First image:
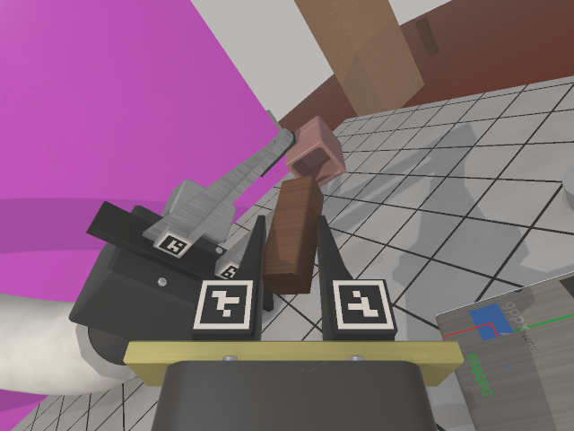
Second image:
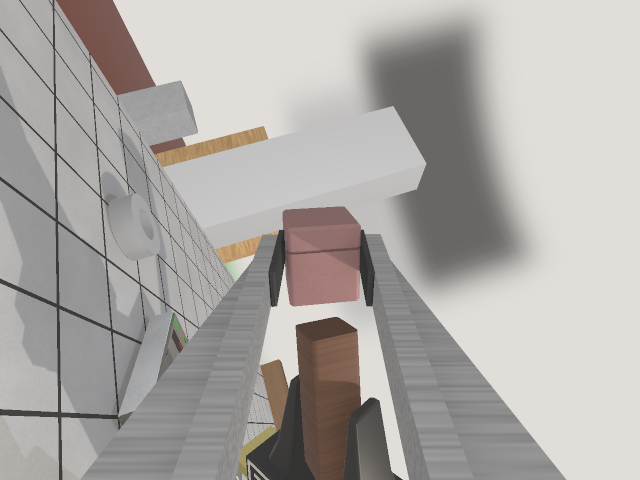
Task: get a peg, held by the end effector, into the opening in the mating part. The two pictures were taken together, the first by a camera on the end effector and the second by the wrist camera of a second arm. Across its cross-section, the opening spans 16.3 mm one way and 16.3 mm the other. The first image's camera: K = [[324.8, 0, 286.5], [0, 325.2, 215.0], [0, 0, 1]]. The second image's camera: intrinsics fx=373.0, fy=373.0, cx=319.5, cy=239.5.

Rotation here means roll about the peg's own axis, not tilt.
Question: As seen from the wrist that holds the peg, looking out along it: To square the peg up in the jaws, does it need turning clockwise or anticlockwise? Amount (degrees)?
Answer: Clockwise, 25 deg
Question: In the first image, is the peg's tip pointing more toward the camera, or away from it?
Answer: Away
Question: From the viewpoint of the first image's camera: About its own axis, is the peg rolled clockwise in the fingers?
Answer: No
